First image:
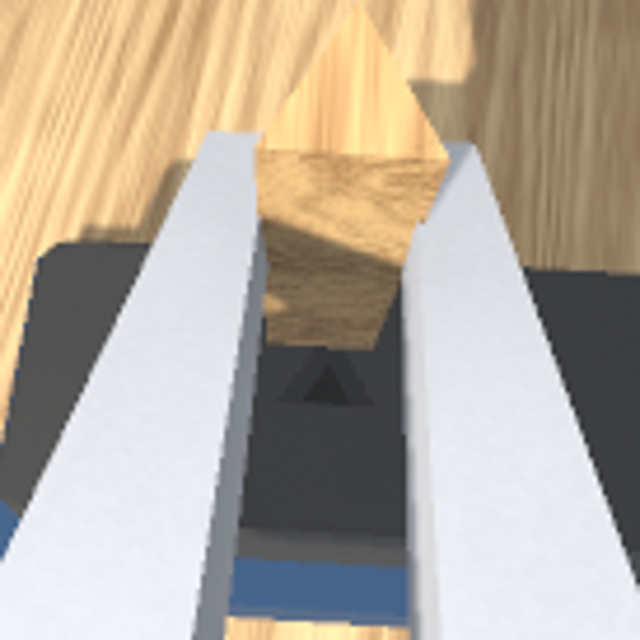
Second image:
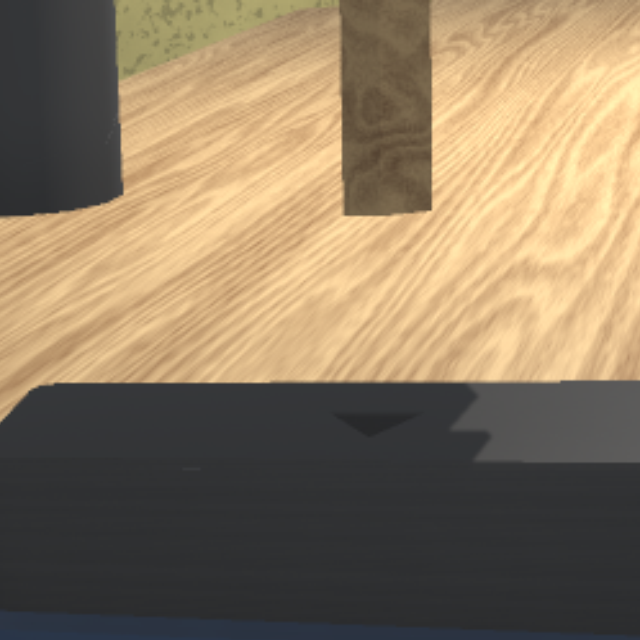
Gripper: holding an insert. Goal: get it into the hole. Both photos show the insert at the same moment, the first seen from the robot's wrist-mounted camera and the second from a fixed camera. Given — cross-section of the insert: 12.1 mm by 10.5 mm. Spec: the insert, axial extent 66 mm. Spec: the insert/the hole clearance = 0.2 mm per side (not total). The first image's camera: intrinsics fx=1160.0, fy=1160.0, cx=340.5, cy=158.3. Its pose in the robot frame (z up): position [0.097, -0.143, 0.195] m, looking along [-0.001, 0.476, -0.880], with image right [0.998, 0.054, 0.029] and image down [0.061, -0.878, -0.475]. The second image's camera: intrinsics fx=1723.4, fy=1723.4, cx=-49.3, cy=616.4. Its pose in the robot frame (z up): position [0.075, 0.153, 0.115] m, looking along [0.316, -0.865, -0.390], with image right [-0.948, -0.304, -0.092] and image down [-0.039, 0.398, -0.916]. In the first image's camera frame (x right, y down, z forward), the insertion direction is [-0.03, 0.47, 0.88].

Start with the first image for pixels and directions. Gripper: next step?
Tilt the insert's upper end 9 deg further from the camera, pivoting on its tip. Shift the insert 0.12 cm to the right and 0.21 cm further from the camera. Then guide it straight in.
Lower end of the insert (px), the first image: (321, 316)
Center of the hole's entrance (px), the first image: (327, 377)
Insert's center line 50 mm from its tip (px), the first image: (342, 181)
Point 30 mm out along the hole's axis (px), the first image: (332, 297)
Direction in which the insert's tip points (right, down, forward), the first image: [-0.05, 0.33, 0.94]
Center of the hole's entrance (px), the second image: (374, 420)
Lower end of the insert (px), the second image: (385, 214)
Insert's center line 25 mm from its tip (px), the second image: (383, 25)
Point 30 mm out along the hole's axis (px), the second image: (374, 212)
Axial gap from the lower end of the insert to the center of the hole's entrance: 2.92 cm
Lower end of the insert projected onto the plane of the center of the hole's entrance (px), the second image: (384, 416)
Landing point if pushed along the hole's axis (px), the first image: (318, 391)

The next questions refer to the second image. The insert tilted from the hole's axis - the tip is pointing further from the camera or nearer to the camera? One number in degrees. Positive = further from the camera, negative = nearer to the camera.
-9

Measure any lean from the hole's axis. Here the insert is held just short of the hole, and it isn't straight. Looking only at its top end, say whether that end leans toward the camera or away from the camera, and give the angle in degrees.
Away from the camera, 9°
